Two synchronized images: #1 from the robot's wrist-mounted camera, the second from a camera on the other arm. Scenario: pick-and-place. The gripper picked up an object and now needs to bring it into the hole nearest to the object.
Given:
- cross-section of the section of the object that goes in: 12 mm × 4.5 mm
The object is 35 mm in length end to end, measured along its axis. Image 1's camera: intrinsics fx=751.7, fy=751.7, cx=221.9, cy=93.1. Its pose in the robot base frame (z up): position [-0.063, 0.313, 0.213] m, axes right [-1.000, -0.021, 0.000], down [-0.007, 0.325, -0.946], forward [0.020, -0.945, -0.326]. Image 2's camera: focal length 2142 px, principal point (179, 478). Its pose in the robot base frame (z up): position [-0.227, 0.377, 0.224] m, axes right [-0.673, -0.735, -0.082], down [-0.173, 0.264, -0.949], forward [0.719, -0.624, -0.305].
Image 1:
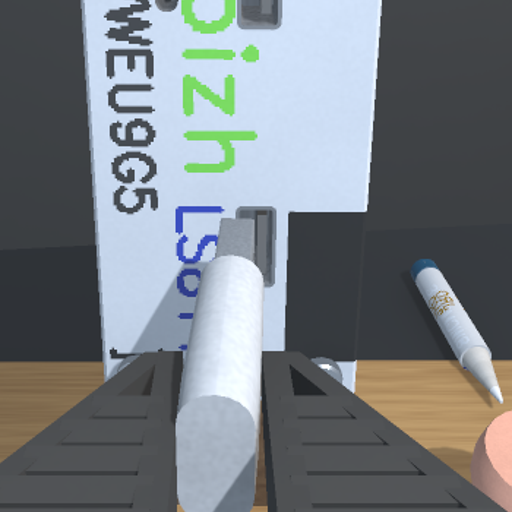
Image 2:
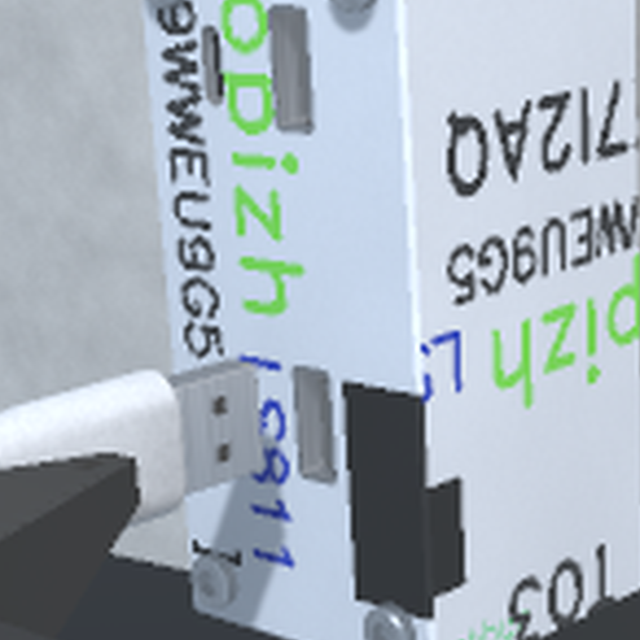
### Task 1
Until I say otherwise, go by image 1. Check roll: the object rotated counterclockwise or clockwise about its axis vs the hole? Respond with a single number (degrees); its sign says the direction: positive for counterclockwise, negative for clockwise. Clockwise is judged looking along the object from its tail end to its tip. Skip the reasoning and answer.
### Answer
0
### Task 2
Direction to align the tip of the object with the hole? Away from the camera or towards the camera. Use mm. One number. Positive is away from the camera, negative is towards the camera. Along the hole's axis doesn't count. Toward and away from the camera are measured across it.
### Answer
2.9
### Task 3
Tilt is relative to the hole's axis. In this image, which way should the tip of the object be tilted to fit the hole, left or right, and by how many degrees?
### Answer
Left, 3 degrees
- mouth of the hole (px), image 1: (255, 247)
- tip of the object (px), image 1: (237, 257)
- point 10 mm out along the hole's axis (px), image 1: (257, 286)
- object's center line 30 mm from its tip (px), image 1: (219, 421)
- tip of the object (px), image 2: (248, 413)
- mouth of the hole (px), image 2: (314, 425)
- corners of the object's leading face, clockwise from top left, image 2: (230, 357), (257, 363), (265, 469), (238, 462)
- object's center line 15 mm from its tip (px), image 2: (139, 447)
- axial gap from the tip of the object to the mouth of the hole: 7.4 mm
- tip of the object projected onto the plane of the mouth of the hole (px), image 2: (296, 397)
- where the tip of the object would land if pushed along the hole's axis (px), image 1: (237, 230)
